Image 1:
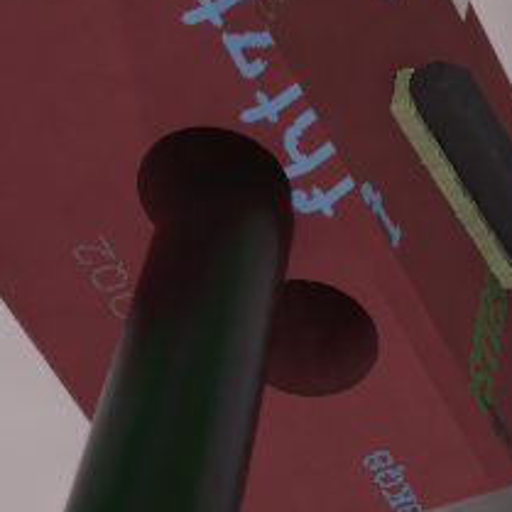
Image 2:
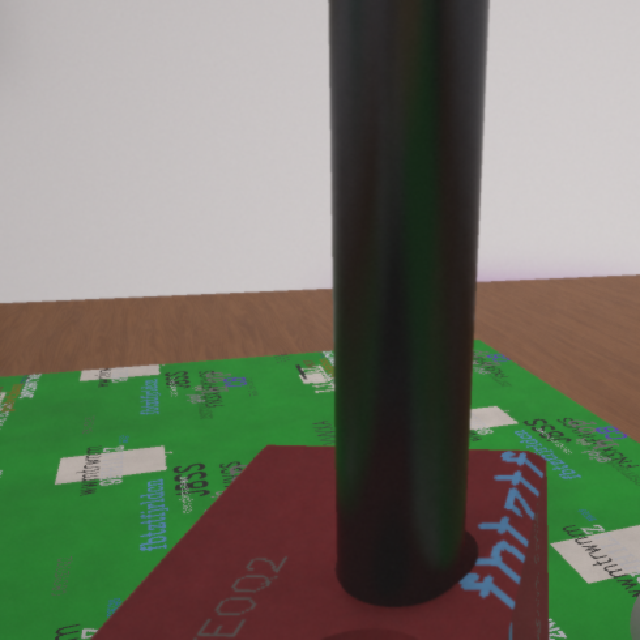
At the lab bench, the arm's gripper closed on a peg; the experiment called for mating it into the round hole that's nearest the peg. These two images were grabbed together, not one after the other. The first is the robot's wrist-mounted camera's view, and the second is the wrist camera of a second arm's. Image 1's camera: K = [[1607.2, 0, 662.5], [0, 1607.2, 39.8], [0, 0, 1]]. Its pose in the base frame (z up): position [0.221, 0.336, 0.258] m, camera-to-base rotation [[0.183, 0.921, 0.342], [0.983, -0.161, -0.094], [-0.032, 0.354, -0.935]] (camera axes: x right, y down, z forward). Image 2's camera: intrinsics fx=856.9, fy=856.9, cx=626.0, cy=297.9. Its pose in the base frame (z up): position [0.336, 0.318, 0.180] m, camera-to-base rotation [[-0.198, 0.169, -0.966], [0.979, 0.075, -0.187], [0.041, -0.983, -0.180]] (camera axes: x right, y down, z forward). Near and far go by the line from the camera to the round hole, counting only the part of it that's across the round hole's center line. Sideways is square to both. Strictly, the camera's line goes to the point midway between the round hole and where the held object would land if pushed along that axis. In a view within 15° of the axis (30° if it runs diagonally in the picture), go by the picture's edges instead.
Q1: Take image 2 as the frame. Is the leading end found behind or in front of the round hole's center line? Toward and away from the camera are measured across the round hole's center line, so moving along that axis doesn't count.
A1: In front
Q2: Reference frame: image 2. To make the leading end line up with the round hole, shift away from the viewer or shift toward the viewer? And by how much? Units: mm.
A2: 2 mm away
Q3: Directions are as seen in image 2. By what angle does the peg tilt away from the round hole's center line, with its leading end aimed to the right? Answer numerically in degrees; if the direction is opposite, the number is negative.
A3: -4
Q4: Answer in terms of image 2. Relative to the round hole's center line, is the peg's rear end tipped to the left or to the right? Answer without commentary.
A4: Right
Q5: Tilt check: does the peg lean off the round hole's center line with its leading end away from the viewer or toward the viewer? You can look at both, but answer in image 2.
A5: Away
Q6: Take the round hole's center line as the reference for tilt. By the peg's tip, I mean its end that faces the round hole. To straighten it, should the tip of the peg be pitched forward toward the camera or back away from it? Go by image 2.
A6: The tip should be pitched forward toward the camera.
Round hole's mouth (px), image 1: (214, 192)
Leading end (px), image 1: (228, 222)
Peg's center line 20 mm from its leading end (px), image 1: (186, 387)
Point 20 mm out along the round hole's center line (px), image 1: (140, 351)
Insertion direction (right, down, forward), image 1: [0.01, -0.46, 0.89]
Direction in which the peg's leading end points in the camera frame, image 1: [-0.09, -0.47, 0.88]
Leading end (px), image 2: (401, 565)
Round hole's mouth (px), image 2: (408, 557)
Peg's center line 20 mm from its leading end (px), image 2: (404, 354)
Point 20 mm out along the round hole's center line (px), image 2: (393, 347)
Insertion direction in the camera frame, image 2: [-0.02, 0.95, 0.30]
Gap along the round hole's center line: 1 mm
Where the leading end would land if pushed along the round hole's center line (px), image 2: (402, 574)
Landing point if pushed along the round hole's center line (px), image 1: (230, 216)
